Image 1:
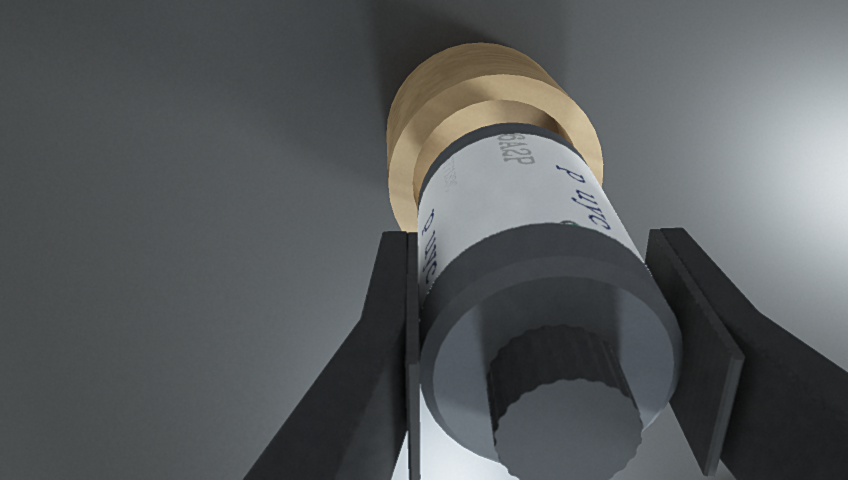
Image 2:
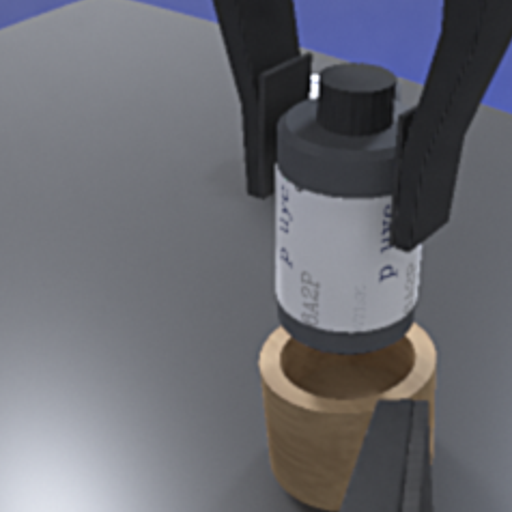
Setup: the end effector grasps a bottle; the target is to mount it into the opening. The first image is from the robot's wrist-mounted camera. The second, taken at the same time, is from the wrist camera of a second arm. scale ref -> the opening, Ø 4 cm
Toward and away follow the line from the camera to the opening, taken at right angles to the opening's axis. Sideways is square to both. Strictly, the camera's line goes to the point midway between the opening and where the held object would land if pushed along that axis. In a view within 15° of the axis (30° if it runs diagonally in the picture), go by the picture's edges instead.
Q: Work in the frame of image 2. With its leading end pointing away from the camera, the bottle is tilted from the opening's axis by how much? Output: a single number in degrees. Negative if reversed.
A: 0
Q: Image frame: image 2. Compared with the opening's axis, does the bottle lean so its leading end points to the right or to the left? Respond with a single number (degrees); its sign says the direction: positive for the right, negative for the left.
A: -3
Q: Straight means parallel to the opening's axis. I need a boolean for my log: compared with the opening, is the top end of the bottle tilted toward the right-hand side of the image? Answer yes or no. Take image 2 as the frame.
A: yes
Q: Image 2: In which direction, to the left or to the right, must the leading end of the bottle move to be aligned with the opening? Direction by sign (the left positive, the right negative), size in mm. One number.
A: 0
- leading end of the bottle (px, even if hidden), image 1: (505, 204)
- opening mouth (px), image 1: (496, 182)
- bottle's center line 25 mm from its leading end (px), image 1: (520, 259)
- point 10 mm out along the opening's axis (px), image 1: (502, 198)
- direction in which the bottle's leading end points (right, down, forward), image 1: [-0.01, -0.46, 0.89]
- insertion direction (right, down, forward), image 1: [-0.06, -0.43, 0.90]
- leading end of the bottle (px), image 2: (345, 317)
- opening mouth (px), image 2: (347, 356)
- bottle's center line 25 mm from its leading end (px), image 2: (348, 241)
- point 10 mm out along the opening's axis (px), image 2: (346, 328)
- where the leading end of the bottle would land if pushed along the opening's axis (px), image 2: (347, 356)
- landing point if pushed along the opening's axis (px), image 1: (496, 181)
